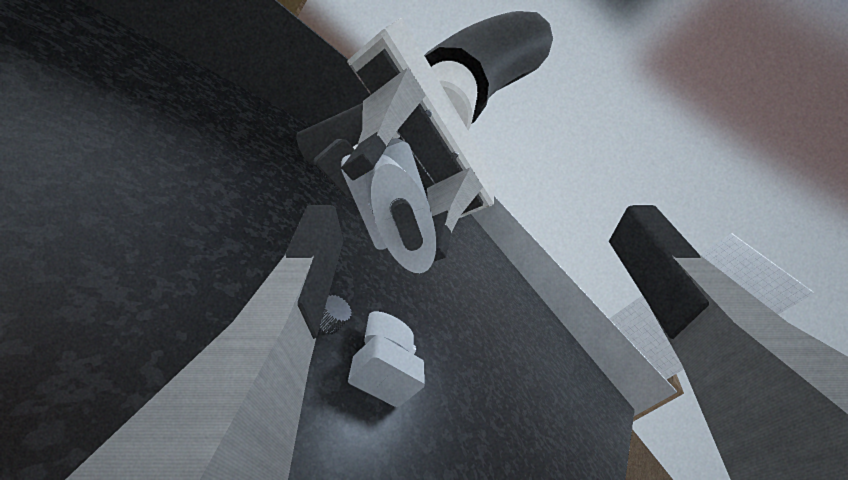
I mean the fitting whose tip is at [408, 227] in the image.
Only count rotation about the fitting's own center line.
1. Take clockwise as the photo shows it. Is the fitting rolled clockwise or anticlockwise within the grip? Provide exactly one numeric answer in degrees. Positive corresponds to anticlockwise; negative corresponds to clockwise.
-18
